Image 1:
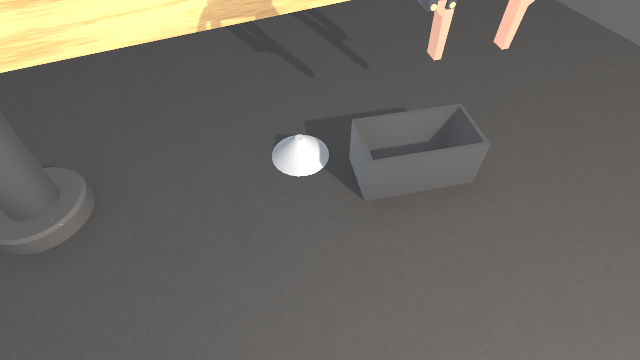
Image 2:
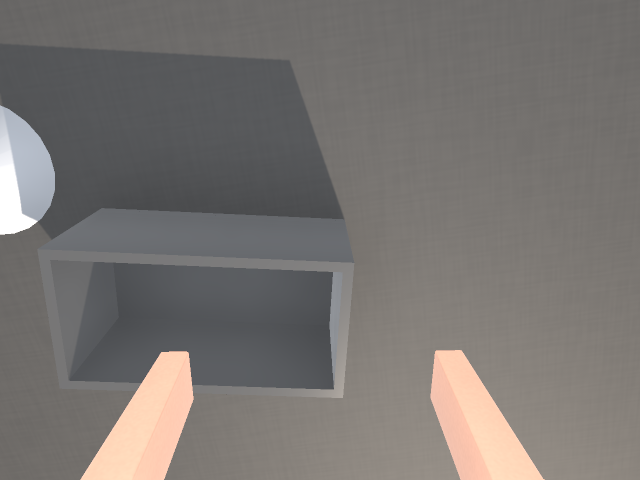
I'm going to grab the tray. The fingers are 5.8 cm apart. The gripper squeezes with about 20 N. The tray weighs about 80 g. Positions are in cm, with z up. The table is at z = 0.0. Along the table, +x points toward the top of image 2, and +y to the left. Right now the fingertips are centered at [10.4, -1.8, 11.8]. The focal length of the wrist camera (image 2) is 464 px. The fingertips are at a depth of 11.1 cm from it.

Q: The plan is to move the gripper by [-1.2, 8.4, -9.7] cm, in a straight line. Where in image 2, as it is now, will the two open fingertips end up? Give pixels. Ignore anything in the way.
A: [56, 265] and [188, 265]

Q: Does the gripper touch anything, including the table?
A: Yes.

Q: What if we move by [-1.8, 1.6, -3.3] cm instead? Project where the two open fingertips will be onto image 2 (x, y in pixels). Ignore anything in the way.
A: [172, 361] and [353, 360]

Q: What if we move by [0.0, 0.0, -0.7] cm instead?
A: [198, 357] and [425, 356]
